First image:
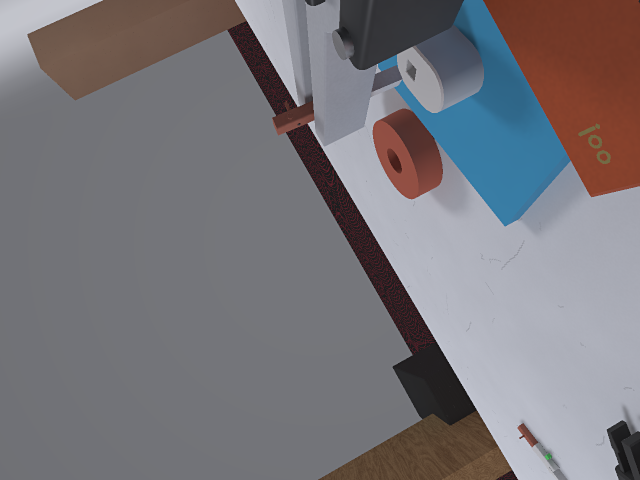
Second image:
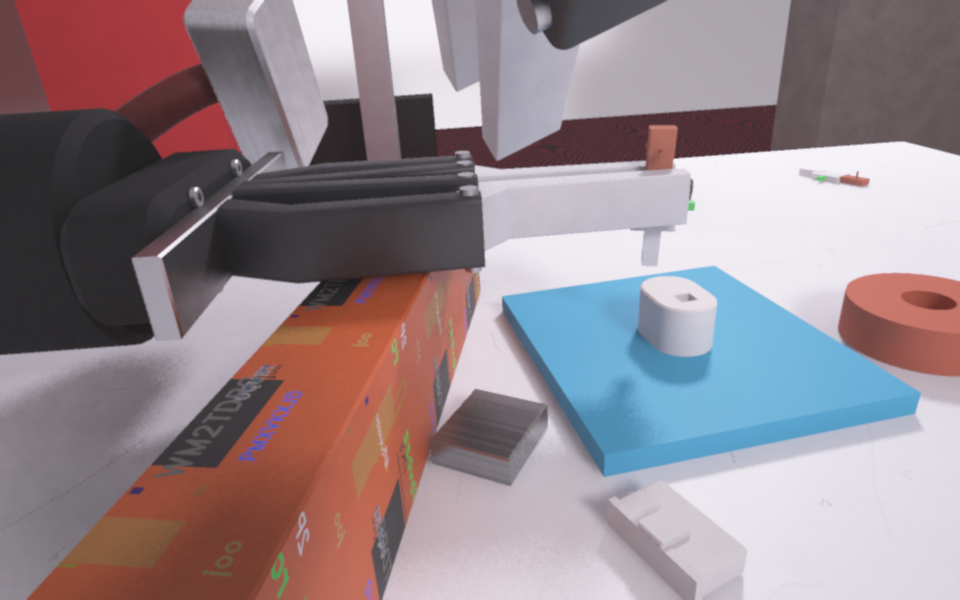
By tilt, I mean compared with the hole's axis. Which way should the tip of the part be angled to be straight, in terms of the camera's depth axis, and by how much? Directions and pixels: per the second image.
Toward the camera, 4°

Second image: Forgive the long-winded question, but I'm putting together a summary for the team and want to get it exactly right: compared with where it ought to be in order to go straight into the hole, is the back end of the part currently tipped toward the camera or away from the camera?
Toward

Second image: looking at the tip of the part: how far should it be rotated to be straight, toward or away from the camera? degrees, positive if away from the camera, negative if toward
-4°

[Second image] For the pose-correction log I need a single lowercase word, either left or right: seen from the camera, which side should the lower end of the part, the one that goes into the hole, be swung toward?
right

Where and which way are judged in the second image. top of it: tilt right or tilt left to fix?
left

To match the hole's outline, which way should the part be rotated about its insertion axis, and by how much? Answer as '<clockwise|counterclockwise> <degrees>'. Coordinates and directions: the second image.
counterclockwise 22

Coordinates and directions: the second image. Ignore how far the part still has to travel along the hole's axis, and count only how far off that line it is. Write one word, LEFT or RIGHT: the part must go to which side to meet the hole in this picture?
RIGHT

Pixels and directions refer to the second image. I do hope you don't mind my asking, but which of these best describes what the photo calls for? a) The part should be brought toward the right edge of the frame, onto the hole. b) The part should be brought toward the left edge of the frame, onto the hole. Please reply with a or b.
a

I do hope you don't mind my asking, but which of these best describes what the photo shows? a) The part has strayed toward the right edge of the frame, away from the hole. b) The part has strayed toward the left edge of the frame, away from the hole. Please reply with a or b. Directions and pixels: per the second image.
b

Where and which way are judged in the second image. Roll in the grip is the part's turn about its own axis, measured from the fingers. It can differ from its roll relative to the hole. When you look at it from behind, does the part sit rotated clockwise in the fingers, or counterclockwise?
clockwise

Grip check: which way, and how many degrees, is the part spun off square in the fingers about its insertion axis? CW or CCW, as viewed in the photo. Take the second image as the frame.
CW 13°

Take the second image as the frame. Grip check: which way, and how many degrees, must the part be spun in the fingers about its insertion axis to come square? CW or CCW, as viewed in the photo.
CCW 13°

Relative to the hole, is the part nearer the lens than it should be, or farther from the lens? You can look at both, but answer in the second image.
Farther

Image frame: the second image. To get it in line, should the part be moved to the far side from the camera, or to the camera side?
To the camera side, 1 mm.
